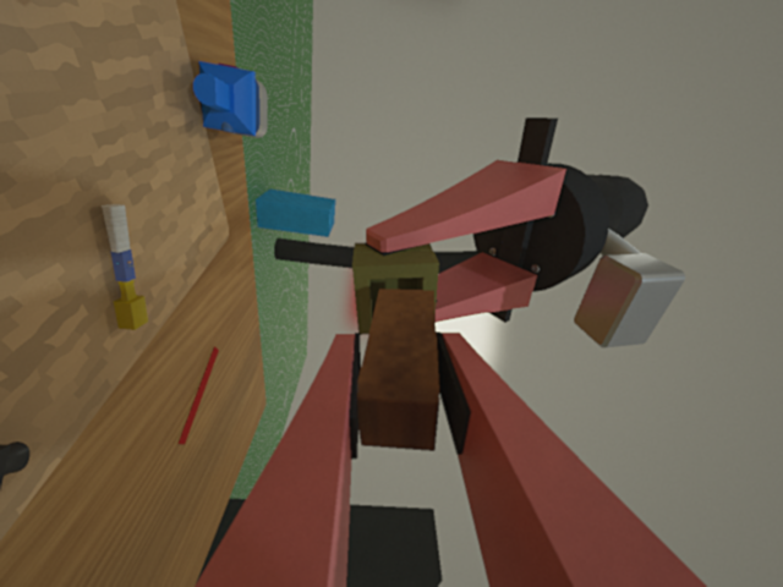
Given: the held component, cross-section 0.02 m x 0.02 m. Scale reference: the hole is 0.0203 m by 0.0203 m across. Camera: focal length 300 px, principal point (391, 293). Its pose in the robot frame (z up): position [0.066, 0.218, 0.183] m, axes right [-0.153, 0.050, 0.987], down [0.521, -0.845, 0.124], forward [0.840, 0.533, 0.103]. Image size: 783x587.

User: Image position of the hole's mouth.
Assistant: (396, 301)

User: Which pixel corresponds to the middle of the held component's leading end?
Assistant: (406, 311)

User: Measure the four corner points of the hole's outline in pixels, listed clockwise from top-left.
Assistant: (369, 280), (422, 278), (420, 320), (372, 322)

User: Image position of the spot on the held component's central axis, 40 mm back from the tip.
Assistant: (399, 397)

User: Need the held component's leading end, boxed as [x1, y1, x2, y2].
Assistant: [380, 289, 432, 331]

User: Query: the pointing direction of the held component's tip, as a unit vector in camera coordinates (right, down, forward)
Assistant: [0.09, -0.54, 0.83]

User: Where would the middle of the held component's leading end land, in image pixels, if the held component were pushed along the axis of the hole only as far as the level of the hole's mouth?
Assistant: (404, 301)

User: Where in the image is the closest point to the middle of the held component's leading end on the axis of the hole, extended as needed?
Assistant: (397, 311)

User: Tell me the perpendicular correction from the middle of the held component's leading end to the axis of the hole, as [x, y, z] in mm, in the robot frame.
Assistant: [0.4, -0.4, -3.4]

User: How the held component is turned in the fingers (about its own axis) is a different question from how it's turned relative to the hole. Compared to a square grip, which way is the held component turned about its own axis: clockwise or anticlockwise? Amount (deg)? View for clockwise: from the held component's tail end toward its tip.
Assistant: anticlockwise, 3°

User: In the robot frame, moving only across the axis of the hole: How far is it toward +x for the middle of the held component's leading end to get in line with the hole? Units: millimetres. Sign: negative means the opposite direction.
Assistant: 0

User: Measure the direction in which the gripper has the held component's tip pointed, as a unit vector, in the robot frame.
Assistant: [0.40, 0.91, 0.11]

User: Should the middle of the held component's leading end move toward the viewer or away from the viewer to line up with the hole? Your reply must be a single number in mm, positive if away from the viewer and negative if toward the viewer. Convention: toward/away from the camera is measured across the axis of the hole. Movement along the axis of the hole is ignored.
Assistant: -1

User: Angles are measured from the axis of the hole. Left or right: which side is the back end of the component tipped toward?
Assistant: Left

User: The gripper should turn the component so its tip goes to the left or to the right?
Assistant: So the tip goes to the left.
